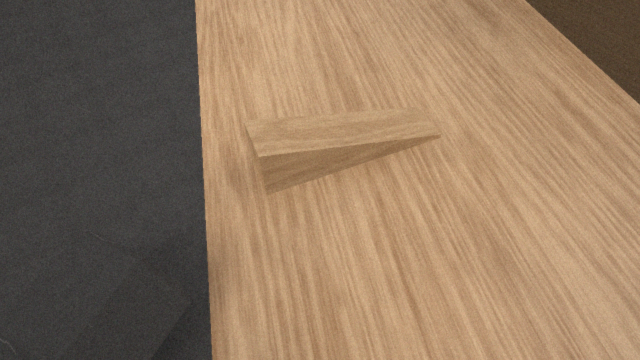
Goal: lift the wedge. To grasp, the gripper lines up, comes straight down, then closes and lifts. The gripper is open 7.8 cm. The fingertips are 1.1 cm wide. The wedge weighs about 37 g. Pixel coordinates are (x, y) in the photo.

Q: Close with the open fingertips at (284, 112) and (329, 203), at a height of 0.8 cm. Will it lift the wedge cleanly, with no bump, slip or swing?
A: Yes.
